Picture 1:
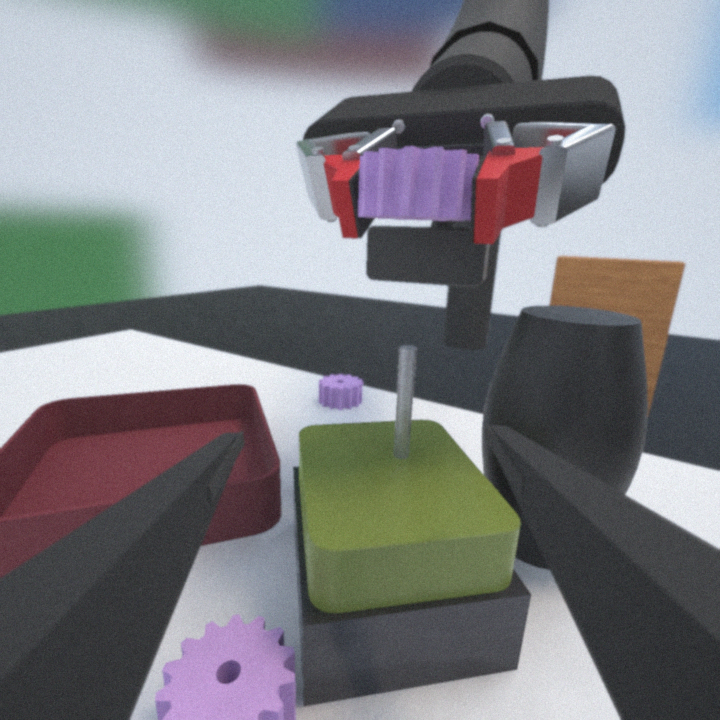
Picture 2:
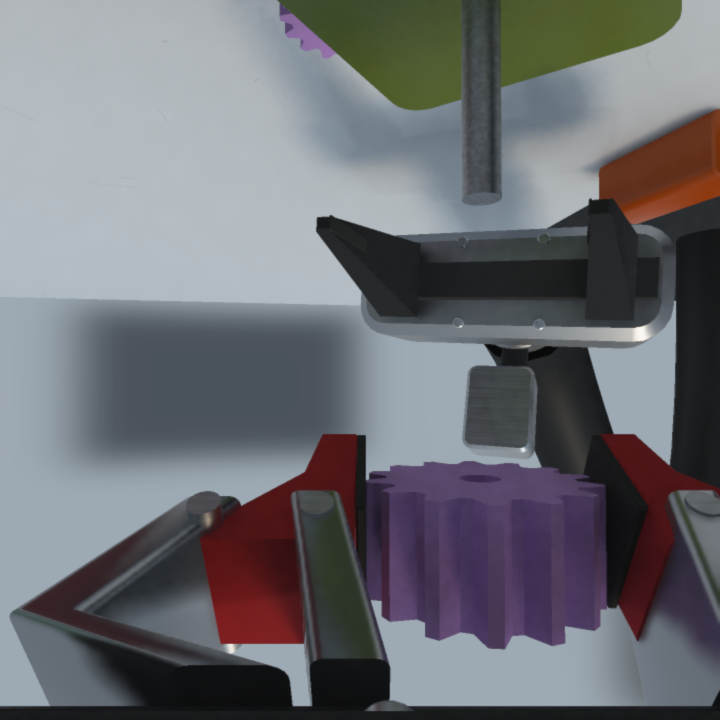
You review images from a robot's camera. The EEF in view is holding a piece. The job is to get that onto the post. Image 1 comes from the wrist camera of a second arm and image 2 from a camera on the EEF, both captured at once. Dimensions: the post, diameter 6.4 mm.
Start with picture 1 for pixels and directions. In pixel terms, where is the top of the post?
(408, 347)

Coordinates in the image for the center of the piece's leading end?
(415, 218)

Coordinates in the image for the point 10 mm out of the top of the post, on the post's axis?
(410, 321)

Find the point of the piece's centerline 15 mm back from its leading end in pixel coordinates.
(418, 170)

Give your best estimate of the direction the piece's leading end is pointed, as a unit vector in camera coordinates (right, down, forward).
[-0.03, 0.96, 0.29]

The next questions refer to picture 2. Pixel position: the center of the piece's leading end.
(479, 478)

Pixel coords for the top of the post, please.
(481, 199)

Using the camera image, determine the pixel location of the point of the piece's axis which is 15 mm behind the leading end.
(480, 567)

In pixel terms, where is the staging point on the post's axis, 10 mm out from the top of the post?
(481, 259)

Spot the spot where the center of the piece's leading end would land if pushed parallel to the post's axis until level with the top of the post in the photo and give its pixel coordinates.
(478, 205)

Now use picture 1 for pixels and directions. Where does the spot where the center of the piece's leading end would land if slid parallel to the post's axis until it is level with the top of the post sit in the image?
(406, 349)

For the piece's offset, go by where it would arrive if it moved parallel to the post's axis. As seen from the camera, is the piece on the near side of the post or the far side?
near

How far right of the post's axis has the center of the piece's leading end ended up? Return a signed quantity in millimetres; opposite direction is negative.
-0.7

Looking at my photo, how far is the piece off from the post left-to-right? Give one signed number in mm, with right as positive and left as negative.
-0.7 mm
